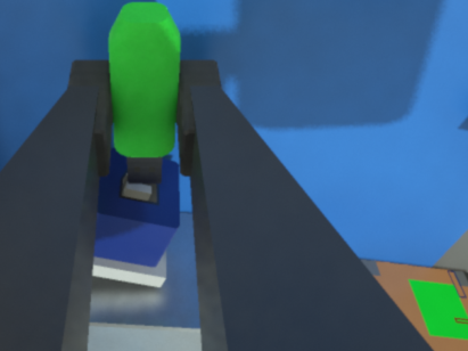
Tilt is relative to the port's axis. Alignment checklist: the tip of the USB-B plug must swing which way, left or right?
left
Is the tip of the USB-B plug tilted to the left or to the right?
The tip is tilted to the right.
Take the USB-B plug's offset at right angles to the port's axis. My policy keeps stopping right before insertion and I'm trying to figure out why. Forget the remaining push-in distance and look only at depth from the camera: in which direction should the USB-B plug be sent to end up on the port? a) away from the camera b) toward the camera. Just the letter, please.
b
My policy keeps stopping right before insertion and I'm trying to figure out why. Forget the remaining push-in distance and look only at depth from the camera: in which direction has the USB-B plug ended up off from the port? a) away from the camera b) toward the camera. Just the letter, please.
a
